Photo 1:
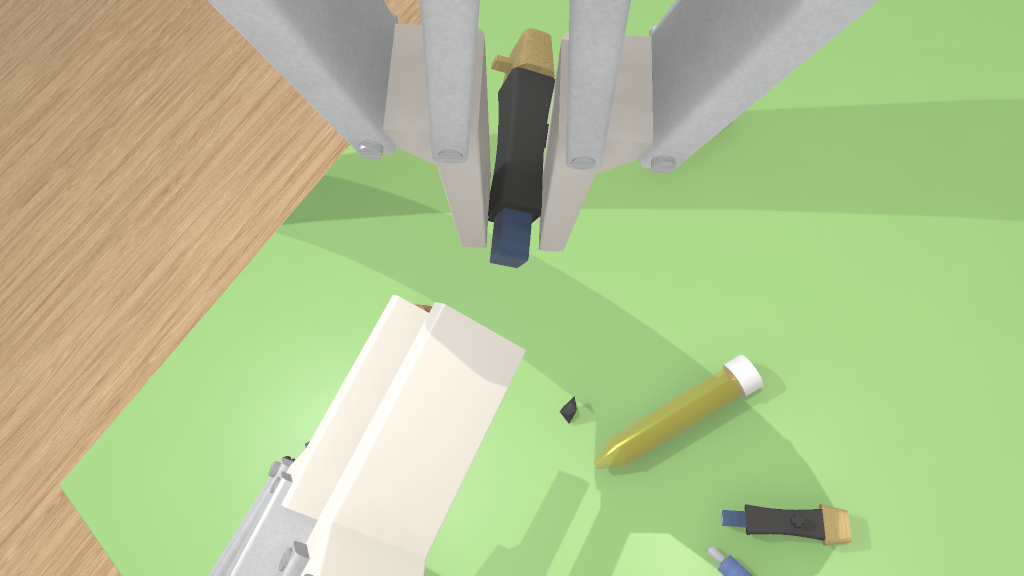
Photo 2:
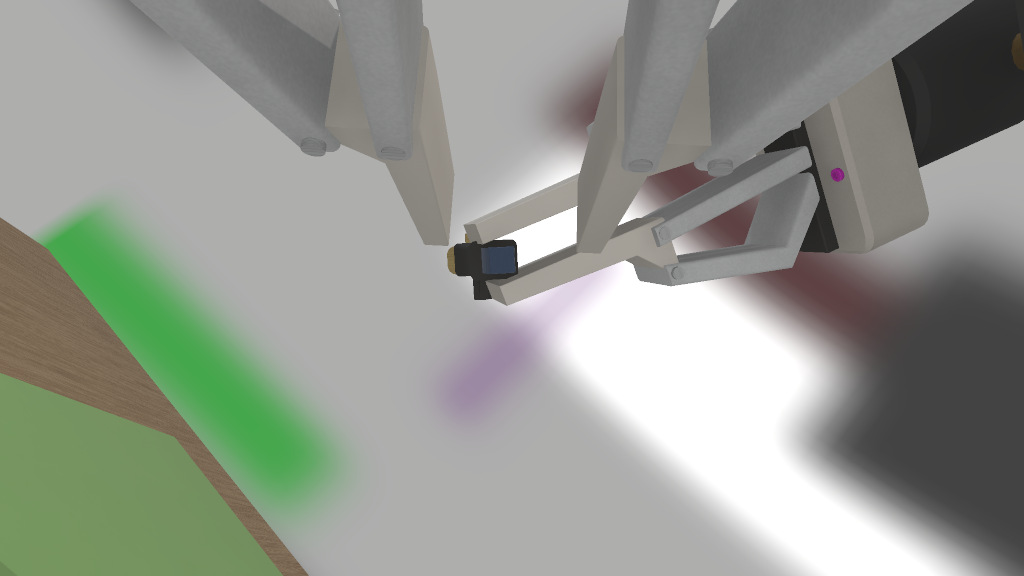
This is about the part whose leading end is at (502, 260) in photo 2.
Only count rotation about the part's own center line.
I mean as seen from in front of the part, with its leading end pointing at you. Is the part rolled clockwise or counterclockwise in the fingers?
clockwise
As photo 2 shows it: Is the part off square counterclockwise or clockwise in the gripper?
clockwise
